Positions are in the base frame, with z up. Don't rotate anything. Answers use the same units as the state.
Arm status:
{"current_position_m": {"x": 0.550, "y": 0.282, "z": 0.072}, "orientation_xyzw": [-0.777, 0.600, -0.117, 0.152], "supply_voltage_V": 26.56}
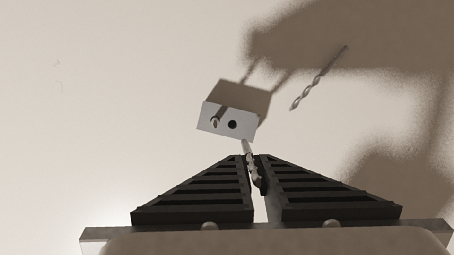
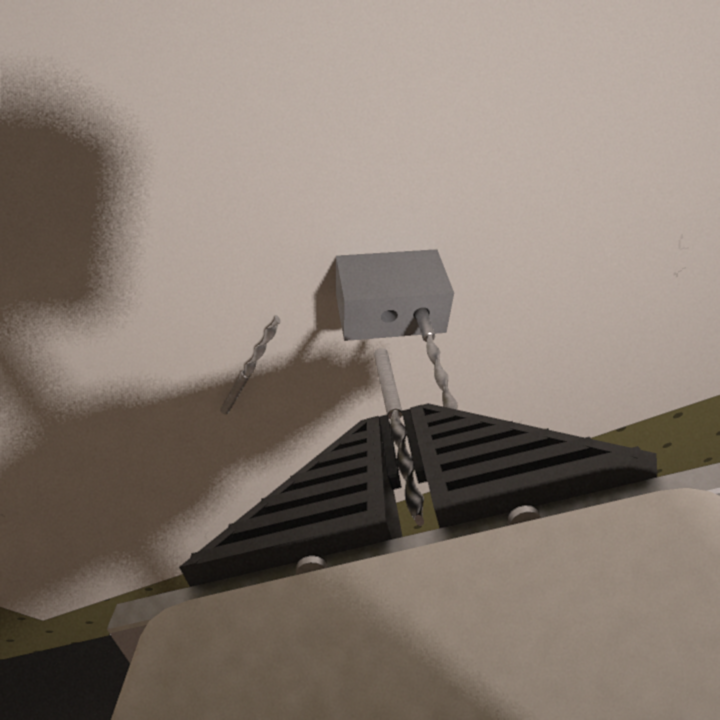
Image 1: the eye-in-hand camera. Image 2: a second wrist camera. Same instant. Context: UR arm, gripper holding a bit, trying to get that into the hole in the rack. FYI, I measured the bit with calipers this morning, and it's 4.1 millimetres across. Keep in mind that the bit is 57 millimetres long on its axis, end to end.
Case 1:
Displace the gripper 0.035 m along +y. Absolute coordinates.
{"x": 0.550, "y": 0.317, "z": 0.072}
